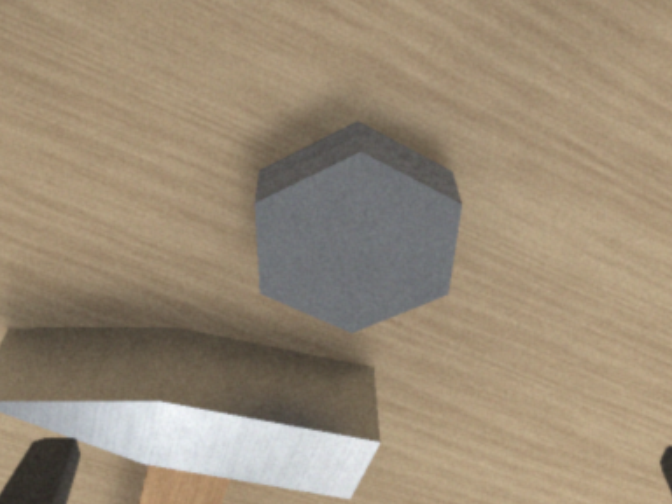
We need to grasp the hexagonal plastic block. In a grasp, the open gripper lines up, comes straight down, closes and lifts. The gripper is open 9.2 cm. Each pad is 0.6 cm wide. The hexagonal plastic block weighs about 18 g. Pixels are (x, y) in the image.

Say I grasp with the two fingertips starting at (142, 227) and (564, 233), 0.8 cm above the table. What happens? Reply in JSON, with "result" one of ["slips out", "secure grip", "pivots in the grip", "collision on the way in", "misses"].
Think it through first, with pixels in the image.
Way in: clear.
The fingers overlap it by 0.5 cm from their tips.
Width at the pads: 4.1 cm
Once gripped, the pads press on it head-on.
Weight: about 18 g
Center of mass: (354, 233), 0.2 cm horizontally from the middle of where it's gripped
The pads can hold that.
Answer: {"result": "secure grip"}
